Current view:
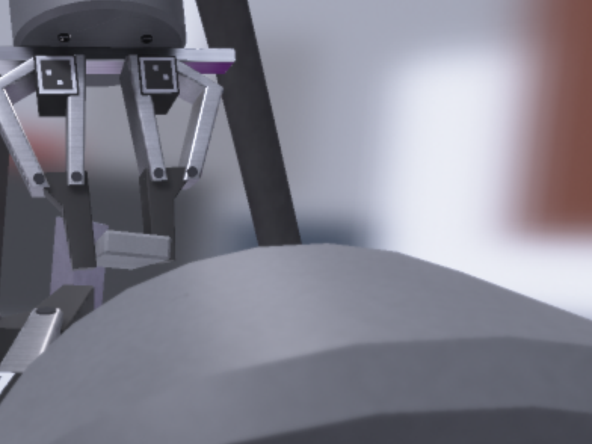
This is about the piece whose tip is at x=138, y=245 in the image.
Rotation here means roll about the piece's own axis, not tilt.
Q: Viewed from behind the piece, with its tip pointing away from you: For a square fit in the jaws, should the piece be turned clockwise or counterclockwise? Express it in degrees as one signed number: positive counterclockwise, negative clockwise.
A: -10
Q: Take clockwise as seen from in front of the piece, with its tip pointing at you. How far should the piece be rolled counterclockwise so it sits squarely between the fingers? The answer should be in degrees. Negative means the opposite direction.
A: 10
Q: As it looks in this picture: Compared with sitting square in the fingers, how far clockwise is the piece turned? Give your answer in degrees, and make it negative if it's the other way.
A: 10
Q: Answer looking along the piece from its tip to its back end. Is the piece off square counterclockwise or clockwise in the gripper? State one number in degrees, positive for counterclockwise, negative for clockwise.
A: -10
